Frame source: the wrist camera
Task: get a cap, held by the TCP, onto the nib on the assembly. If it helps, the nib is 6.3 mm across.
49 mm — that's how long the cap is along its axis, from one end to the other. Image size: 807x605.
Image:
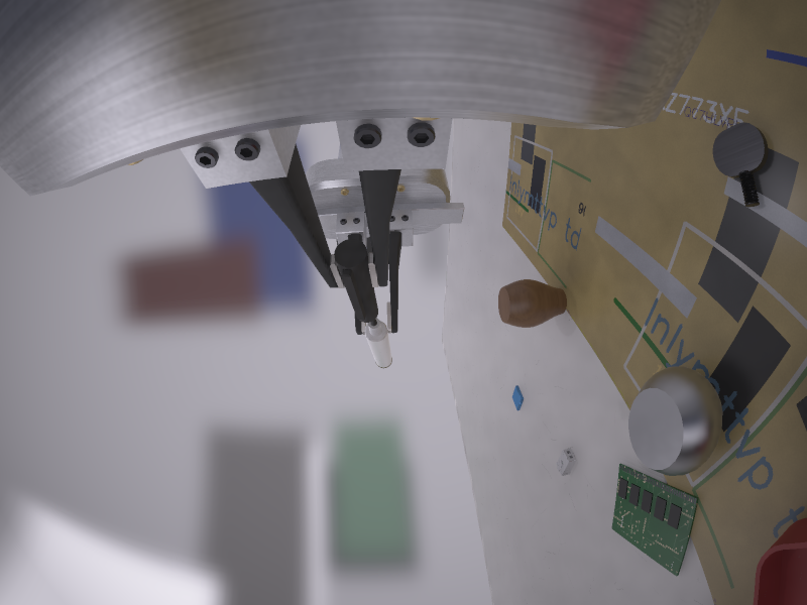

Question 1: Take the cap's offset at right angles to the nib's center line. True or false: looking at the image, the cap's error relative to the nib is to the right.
False
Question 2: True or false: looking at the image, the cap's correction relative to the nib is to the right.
True
